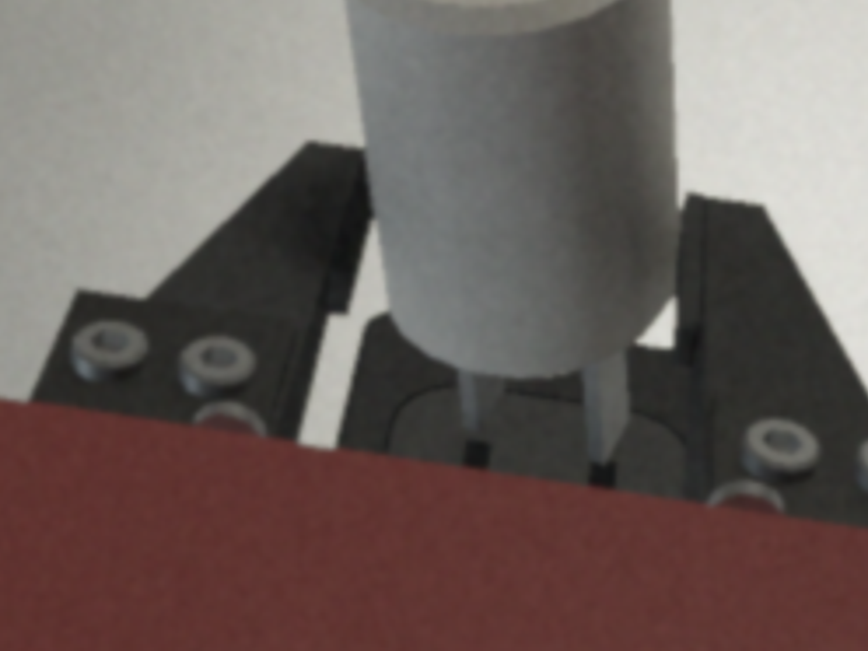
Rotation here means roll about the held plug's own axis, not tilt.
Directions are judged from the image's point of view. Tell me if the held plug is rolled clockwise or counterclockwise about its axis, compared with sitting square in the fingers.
Clockwise

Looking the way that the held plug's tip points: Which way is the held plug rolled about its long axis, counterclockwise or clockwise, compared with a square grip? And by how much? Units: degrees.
Clockwise, 17°

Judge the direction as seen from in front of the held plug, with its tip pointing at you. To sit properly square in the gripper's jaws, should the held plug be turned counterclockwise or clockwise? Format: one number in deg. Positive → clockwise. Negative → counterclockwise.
17

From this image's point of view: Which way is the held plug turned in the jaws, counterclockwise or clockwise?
Clockwise
